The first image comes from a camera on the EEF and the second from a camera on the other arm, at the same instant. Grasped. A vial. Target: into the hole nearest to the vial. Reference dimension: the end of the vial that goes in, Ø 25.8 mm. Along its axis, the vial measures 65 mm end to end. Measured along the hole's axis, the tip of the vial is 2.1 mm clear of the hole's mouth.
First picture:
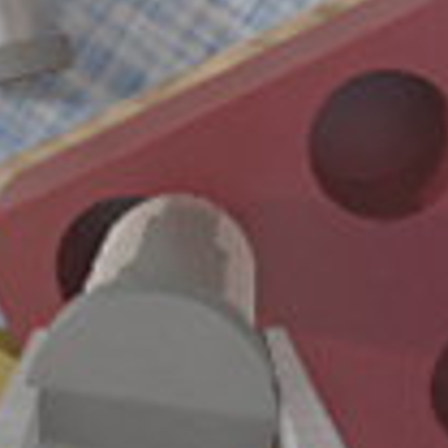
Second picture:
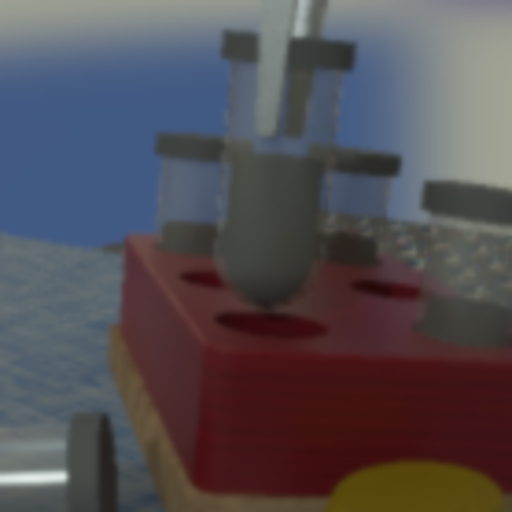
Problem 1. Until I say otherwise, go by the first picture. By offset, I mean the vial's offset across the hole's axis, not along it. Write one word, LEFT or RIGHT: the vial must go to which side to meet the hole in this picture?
LEFT

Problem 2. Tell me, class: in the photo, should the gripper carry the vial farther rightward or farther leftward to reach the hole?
It should carry it farther leftward.

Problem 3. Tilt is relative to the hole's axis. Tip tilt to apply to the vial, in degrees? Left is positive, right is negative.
+2°

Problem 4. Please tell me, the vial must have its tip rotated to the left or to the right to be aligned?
To the left.

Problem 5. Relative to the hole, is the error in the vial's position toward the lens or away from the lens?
Toward the lens

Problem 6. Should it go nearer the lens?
No
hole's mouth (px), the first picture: [130, 268]
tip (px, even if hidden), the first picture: [181, 250]
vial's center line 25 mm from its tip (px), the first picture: [171, 298]
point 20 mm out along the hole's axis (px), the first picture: [123, 308]
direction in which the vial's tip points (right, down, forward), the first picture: [0.08, -0.18, 0.98]
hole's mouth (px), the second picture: [271, 323]
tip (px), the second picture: [264, 305]
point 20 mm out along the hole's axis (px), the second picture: [280, 240]
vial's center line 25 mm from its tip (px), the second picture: [273, 204]
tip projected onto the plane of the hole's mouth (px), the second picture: [263, 314]
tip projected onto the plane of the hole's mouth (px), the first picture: [181, 246]

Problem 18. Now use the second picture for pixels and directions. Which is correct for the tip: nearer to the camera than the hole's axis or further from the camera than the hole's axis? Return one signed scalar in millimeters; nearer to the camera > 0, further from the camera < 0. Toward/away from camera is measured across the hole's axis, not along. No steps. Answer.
-9.8
